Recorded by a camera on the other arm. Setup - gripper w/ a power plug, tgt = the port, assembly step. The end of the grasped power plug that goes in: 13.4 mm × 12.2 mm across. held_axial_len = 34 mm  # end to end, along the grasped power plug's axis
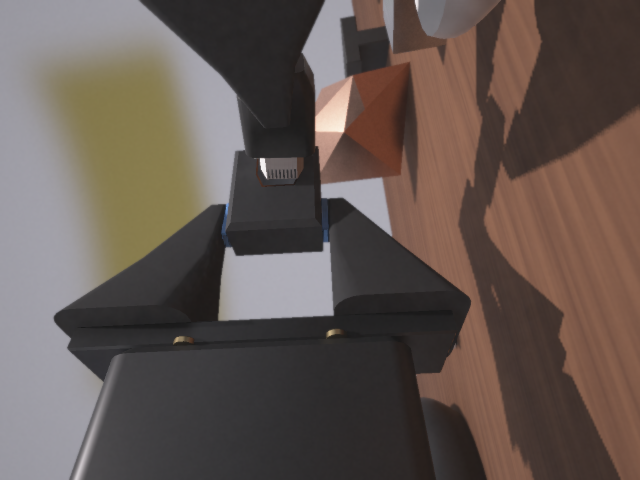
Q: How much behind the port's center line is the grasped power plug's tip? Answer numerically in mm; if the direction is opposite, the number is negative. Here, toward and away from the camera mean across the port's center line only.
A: -0.6
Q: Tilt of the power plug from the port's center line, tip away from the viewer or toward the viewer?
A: toward
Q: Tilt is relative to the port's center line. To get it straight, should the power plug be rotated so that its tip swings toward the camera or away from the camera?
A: Away from the camera
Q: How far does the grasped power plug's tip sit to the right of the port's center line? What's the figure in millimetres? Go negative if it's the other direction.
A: 1.4
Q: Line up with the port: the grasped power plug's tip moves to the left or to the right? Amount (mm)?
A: left, 1.4 mm
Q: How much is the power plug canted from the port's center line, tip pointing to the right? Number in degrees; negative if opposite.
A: -5
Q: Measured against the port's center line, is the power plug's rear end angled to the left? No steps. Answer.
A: no
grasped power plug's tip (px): (282, 166)
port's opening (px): (278, 170)
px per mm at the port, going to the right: 3.1
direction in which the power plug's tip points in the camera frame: [-0.01, 0.65, 0.76]
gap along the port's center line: 1.8 mm
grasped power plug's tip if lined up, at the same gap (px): (278, 166)
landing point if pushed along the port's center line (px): (283, 170)
